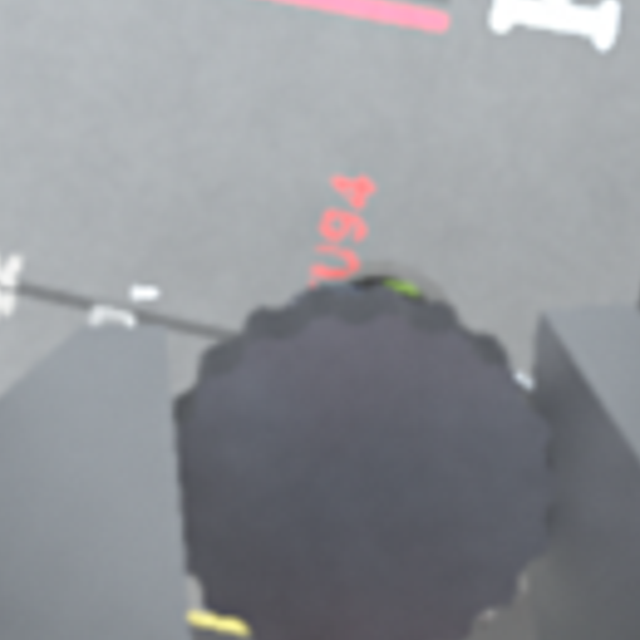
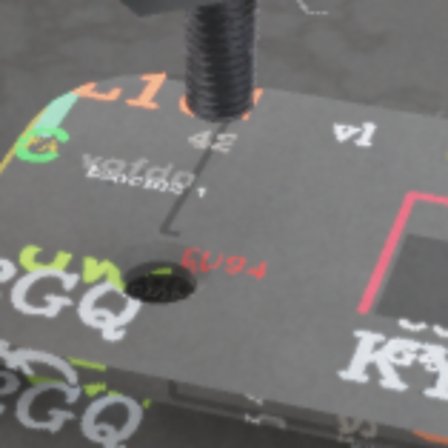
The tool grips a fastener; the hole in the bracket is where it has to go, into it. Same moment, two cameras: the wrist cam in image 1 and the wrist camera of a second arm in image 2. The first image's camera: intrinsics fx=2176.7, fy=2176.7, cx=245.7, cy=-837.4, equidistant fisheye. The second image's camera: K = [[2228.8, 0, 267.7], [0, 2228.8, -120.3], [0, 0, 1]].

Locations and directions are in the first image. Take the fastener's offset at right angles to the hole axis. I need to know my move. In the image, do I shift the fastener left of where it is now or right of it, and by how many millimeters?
Right of it, 2.0 mm
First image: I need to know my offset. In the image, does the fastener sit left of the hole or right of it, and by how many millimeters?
Left of it, 2.0 mm
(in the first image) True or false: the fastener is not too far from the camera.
True
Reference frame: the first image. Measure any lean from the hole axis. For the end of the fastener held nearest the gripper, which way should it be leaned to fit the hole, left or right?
left
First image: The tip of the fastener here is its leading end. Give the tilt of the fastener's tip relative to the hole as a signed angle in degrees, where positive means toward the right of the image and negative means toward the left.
-6°
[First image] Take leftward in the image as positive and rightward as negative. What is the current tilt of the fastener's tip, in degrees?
6°
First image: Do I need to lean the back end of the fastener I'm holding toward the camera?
No.
